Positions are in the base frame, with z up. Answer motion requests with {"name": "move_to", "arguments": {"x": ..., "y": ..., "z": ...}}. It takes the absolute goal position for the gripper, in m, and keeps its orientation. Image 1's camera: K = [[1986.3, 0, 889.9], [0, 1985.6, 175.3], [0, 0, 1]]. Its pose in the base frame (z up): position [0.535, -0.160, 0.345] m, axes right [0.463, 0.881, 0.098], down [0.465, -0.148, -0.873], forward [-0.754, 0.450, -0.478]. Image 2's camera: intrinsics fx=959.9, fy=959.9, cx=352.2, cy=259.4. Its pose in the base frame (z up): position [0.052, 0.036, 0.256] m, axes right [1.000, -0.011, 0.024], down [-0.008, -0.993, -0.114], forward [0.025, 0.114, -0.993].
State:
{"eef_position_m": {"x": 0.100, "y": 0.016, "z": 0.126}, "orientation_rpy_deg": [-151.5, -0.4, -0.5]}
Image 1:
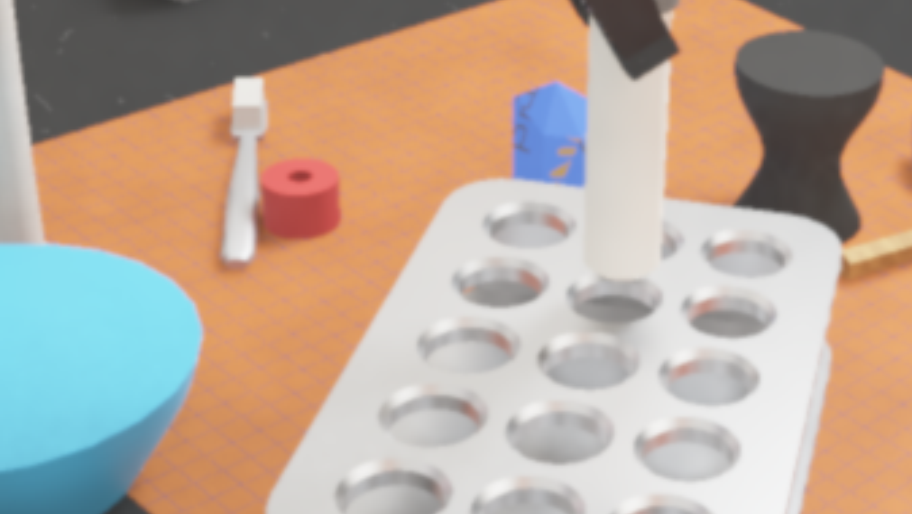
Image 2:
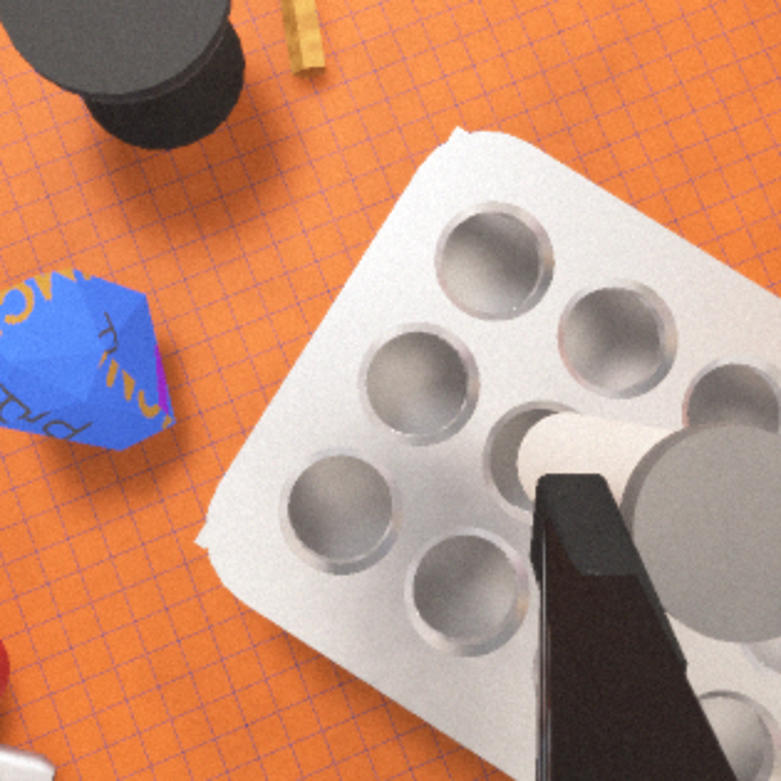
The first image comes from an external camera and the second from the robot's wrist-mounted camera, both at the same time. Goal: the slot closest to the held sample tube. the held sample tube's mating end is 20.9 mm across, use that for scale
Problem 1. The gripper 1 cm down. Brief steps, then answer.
Now at {"x": 0.100, "y": 0.016, "z": 0.126}
Move by {"x": 0.000, "y": 0.000, "z": -0.010}
x: 0.100 + 0.000 = 0.100
y: 0.016 + 0.000 = 0.016
z: 0.126 - 0.010 = 0.116
So: {"name": "move_to", "arguments": {"x": 0.100, "y": 0.016, "z": 0.116}}
